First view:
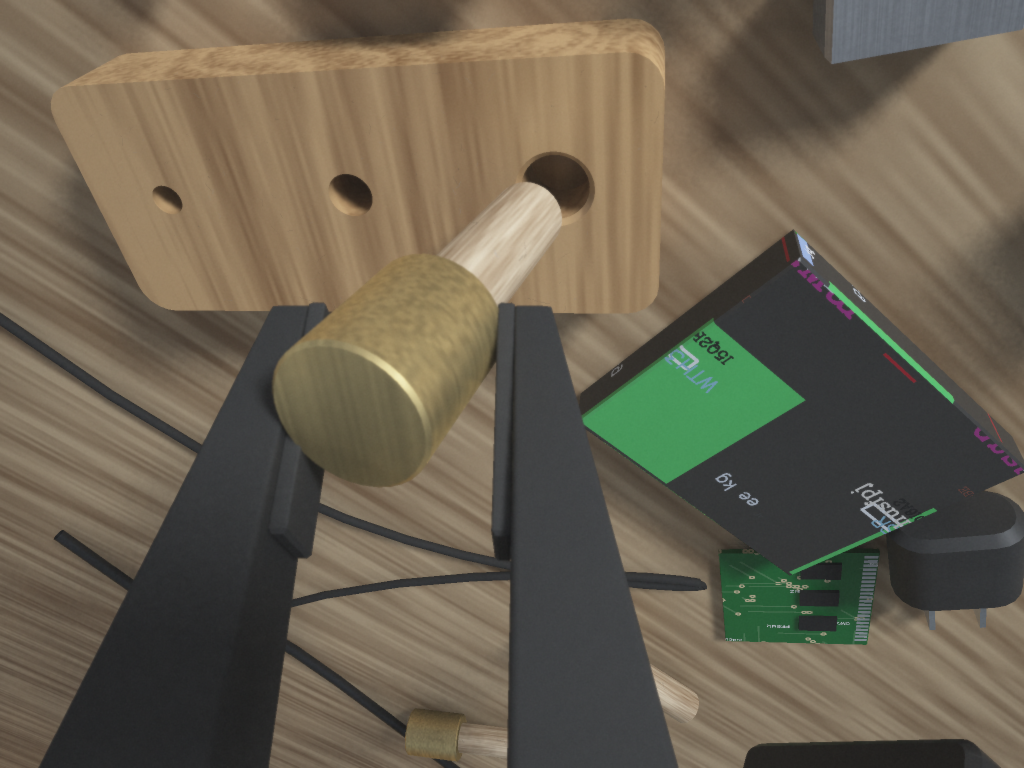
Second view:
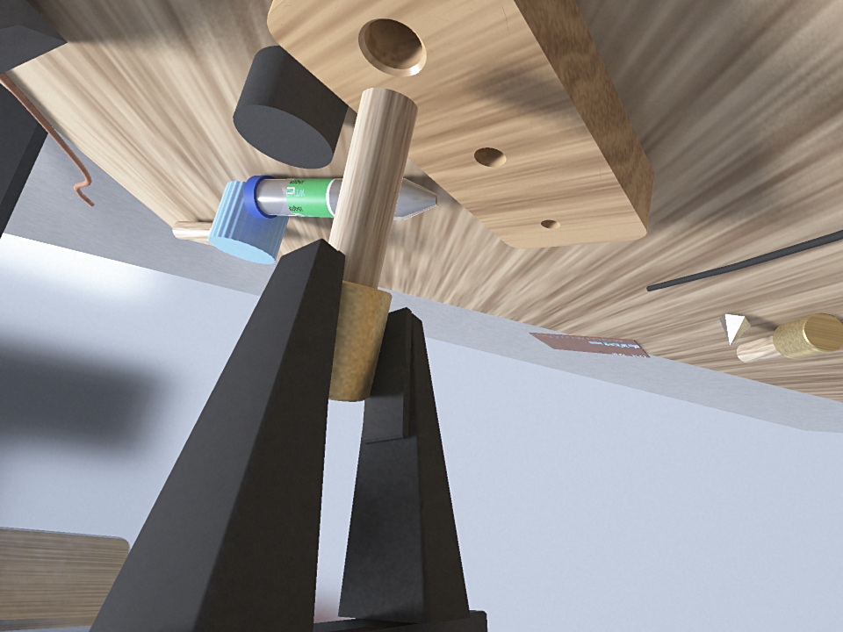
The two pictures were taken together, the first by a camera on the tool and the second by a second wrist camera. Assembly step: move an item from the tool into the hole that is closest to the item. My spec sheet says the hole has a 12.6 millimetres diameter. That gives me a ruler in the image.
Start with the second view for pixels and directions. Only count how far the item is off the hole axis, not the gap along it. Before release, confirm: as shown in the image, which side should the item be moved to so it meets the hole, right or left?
Left

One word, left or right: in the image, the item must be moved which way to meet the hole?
left

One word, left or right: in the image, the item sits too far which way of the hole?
right

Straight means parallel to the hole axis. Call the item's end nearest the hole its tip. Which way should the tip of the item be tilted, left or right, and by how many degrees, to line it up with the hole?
Right, 3 degrees

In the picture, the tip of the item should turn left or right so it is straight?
right

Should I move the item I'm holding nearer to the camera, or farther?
I should move it nearer.

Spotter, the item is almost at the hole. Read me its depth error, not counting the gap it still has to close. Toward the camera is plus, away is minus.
-2.1 mm

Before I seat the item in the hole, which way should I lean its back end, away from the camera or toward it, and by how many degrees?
Toward the camera, by 12 degrees.
